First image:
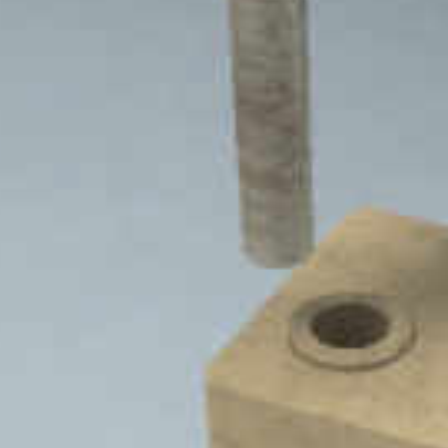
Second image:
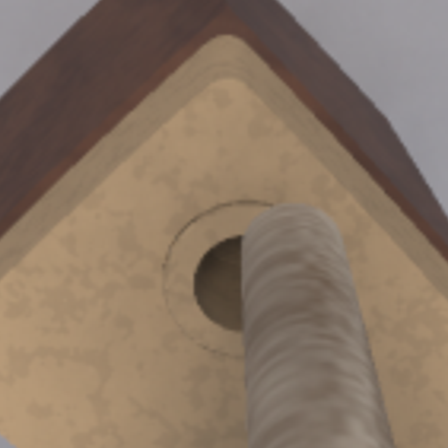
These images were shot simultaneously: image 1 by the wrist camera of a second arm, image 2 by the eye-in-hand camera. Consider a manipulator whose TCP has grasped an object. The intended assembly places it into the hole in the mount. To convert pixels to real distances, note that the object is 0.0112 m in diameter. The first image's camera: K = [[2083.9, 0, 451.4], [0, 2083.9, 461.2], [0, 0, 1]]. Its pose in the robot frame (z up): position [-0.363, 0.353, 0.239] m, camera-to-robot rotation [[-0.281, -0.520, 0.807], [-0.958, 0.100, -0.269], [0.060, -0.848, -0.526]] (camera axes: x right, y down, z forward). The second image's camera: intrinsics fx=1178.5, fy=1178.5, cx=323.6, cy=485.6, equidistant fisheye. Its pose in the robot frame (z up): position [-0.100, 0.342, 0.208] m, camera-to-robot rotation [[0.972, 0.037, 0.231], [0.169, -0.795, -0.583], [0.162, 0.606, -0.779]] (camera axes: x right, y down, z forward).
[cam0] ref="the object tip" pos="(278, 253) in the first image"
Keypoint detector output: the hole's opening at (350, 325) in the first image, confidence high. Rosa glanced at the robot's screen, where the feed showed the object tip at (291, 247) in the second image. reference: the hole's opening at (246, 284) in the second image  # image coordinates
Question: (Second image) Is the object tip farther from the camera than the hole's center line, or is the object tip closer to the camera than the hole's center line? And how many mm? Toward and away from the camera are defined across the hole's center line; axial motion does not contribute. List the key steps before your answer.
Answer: The second image: tip at (291, 247), hole at (246, 284)
The first image: tip at (278, 253), hole at (350, 325)
Let g be the gap along the axis, d the offset away from the second image's camera, and s the offset to the right in the second image
s ≈ 5.7 mm
In the second image it looks -3.8 mm out along the axis: 0.38 g + 0.92 d - 0.05 s = -3.8
In the first image it looks 11.5 mm out along the axis: 0.82 g + 0.26 d + 0.51 s = 11.5
Solving: g = 13.5 mm, d = -9.4 mm
=> closer, 9.4 mm

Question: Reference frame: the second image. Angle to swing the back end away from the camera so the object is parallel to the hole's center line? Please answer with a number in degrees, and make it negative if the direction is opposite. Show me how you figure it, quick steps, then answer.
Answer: If it were straight, the object would be seen about 21° from end-on
It's seen about 21° from end-on
Its back end leans 21 - 21 = 0°
=> 0

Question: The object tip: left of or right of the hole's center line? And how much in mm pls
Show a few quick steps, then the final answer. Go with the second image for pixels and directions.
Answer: Tip at (291, 247), hole at (246, 284)
Gap along the axis ≈ 13.4 mm
Pushed straight in, it lands at (285, 207)
Its miss has a component of 46.8 px right
Scale that way ≈ 8.27 px/mm
Offset = 46.8 / 8.27 = 5.7 mm
=> right, 5.7 mm

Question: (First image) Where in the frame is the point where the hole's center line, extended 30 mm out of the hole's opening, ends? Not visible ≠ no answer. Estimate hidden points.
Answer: (346, 162)

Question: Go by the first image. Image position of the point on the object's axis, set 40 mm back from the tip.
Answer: (268, 21)

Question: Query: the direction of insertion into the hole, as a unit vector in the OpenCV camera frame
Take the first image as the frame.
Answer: [-0.01, 0.78, 0.62]

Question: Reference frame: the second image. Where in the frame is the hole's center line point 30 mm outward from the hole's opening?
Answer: (253, 399)

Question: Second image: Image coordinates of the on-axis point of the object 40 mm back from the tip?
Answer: (317, 428)

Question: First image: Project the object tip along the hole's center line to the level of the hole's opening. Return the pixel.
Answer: (282, 324)
